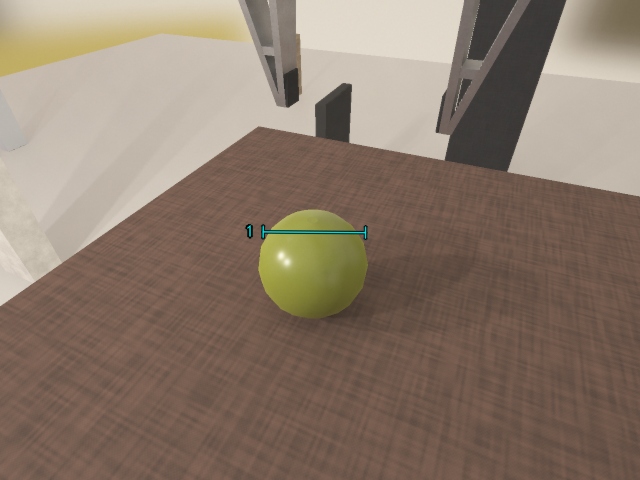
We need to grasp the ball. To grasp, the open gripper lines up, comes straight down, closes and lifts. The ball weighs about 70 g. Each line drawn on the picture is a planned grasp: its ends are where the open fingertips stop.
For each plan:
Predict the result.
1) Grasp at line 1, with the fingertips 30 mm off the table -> It slips out as the fingers close.
